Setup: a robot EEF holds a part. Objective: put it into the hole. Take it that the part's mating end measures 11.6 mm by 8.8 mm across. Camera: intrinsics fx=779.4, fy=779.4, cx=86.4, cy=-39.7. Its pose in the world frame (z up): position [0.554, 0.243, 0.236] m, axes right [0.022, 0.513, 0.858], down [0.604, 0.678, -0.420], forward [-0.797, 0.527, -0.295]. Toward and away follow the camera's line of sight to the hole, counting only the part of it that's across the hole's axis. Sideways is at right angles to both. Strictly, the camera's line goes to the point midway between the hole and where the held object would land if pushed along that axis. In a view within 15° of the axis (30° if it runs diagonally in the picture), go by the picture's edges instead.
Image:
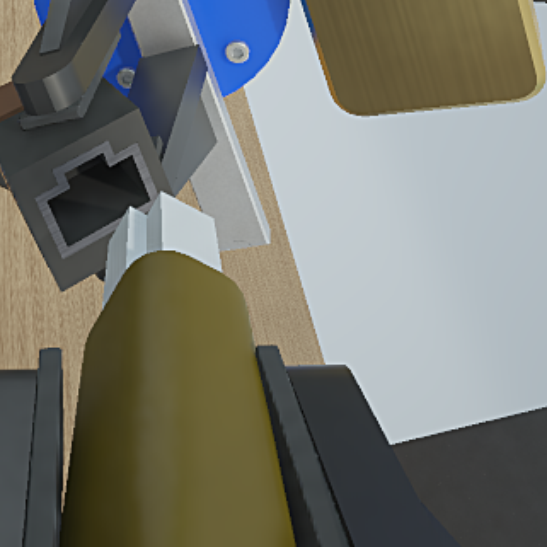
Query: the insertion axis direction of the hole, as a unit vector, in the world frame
[-0.84, 0.24, -0.48]
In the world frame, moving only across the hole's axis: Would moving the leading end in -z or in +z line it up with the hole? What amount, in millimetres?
-z, 2 mm
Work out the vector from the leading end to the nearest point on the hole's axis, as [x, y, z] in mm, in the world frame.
[0.7, -2.1, -2.3]
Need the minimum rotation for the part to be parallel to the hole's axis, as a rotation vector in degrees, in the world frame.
[-11, -17, 10]
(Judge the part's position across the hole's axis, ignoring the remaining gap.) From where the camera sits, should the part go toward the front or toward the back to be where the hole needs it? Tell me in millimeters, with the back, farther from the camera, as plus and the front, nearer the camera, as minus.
-2 mm
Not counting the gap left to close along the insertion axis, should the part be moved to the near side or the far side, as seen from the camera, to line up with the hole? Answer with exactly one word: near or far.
near
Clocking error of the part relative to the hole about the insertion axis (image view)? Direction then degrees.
CCW 40.7 deg
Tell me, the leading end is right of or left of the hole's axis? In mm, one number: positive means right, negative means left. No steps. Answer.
+3
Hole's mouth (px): (99, 200)
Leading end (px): (162, 245)
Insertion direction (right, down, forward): [-0.31, -0.15, 0.94]
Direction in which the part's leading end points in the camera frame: [0.08, -0.16, 0.98]
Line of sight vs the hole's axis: 31.7°
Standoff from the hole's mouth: 12 mm
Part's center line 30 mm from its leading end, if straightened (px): (319, 438)
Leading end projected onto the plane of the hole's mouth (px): (123, 198)
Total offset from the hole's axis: 3 mm
